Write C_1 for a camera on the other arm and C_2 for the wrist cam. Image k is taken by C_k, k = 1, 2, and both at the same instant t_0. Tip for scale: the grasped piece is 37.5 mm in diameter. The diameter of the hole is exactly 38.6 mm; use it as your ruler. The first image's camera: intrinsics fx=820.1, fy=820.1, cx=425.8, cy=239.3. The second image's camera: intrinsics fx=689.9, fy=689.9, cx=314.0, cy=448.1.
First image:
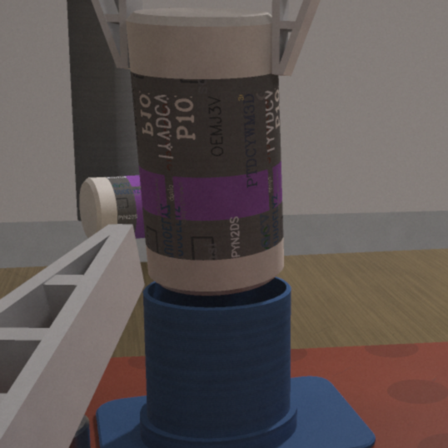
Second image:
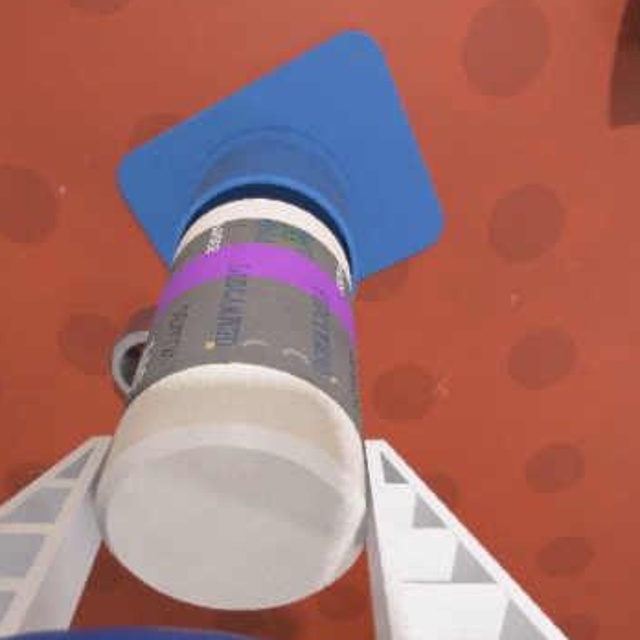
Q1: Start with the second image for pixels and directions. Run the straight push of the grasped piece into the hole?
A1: No. Swing the grasped piece's tail end 7 degrees toward the camera, pivoting on its leading end. Then push it straight in.

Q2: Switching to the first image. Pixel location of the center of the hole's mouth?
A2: (218, 287)

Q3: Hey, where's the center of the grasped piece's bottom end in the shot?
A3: (217, 272)

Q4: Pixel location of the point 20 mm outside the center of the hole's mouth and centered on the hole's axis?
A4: (217, 219)

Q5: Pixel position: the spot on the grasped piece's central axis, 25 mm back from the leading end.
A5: (212, 187)

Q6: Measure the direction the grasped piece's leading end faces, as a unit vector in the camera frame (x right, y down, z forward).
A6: [-0.03, 0.94, 0.33]

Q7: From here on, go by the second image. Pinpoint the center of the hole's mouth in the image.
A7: (264, 274)

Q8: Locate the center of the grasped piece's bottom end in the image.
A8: (262, 281)

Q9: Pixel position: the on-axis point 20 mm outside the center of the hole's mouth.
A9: (258, 311)

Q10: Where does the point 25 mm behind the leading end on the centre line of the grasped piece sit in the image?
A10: (254, 346)

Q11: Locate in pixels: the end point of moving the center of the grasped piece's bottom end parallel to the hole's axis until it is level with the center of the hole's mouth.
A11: (263, 273)

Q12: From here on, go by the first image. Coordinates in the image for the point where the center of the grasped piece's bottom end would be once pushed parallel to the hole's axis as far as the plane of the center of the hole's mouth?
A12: (218, 287)
